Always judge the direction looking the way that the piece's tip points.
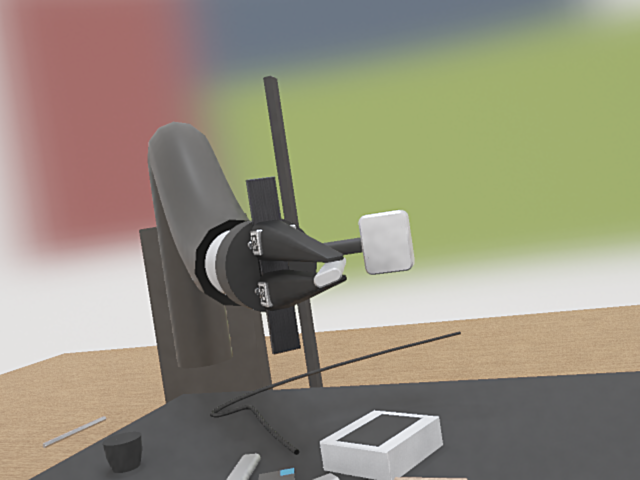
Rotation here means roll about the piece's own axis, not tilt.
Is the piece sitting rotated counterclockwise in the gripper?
no
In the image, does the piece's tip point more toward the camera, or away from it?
toward
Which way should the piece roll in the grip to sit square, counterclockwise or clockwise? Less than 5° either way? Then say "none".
counterclockwise
